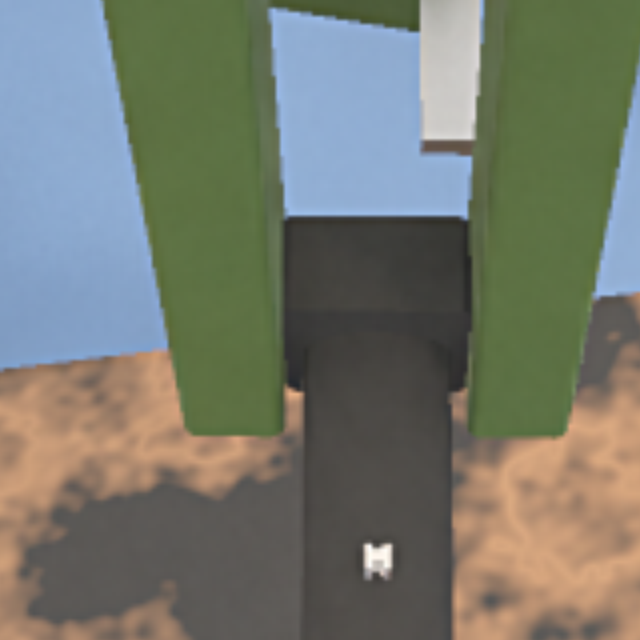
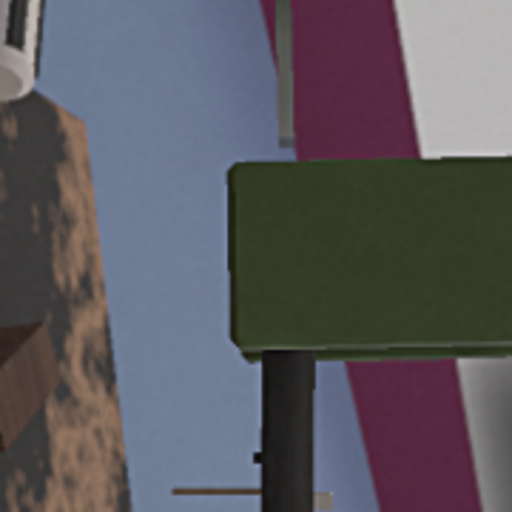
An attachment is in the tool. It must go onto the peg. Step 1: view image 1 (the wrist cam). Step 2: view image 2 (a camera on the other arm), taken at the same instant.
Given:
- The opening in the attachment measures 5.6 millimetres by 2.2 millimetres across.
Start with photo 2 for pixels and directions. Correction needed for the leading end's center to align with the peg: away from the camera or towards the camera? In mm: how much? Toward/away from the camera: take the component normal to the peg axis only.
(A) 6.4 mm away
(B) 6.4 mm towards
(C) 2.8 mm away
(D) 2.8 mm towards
A

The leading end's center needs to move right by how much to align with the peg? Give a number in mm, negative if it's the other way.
-0.1

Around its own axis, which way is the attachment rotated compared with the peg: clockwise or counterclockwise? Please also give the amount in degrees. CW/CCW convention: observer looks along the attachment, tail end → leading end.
0°

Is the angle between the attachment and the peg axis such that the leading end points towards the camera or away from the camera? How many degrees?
0°
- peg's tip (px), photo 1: (451, 147)
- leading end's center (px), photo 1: (376, 258)
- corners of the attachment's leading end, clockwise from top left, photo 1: (281, 212), (470, 214), (463, 300), (289, 299)
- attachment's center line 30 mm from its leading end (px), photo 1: (377, 589)
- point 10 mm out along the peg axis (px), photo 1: (453, 246)
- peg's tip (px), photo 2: (286, 143)
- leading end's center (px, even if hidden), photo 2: (289, 230)
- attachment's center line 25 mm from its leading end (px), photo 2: (287, 459)
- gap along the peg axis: 11.4 mm
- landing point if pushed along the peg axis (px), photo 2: (287, 129)
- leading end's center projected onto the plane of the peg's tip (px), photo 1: (376, 145)
